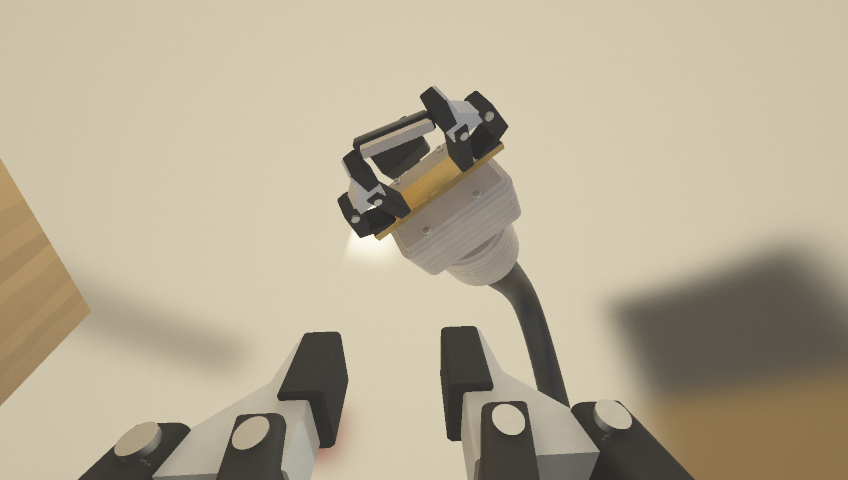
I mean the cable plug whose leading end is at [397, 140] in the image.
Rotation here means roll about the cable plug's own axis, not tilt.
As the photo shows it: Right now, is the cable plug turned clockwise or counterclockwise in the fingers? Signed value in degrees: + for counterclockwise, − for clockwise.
-16

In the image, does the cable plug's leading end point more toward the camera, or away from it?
toward
